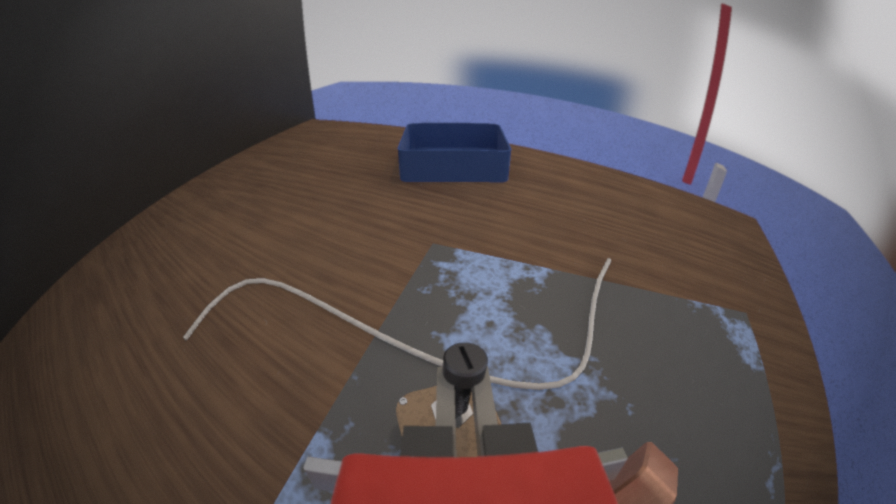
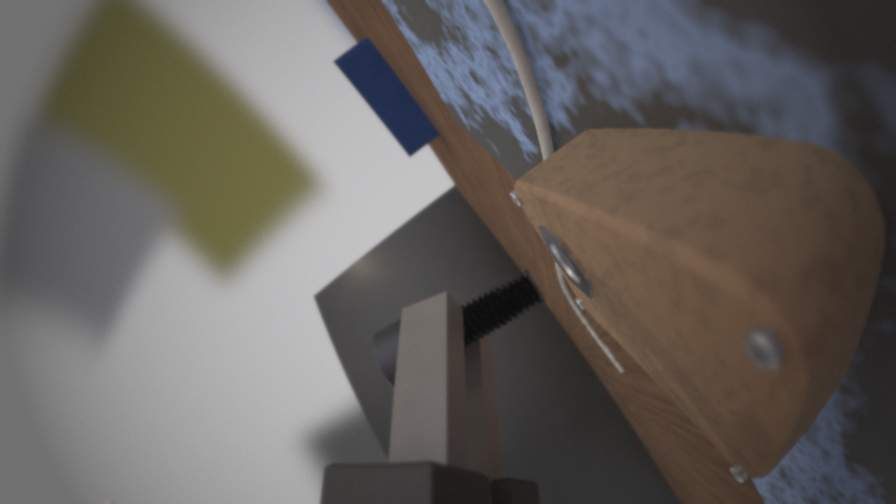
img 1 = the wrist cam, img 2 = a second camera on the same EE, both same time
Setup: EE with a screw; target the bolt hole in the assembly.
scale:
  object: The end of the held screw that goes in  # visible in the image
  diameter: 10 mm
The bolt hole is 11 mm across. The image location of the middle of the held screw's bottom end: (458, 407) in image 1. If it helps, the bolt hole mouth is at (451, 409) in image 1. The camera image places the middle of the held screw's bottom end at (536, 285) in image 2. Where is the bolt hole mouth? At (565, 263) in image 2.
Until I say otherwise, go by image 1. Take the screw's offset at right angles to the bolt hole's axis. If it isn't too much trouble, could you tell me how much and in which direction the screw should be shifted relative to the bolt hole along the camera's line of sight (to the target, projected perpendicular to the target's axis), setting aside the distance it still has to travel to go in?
3 mm away from the camera
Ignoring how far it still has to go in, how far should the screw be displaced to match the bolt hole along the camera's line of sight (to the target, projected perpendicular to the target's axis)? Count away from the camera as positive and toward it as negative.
+3 mm
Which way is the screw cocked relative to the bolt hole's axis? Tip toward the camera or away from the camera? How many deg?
Toward, 7°
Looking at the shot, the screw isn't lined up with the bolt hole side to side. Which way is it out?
Right
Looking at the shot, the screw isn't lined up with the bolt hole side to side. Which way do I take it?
Left
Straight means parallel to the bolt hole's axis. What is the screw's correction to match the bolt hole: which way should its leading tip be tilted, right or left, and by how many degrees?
Right, 2 degrees
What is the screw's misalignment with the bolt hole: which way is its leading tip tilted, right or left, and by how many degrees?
Left, 2 degrees
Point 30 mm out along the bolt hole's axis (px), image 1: (452, 384)
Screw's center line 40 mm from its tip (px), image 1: (465, 360)
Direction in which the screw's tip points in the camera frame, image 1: [-0.04, 0.84, 0.54]
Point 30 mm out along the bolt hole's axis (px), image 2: (469, 332)
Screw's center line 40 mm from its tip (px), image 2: (398, 359)
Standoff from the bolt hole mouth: 10 mm
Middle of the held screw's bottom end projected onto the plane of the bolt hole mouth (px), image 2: (568, 261)
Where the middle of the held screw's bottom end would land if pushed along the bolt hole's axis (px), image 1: (458, 414)
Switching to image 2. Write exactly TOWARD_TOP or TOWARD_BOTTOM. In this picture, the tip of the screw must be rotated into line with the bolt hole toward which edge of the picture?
TOWARD_TOP
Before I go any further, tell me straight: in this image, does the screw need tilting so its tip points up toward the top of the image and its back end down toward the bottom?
Yes
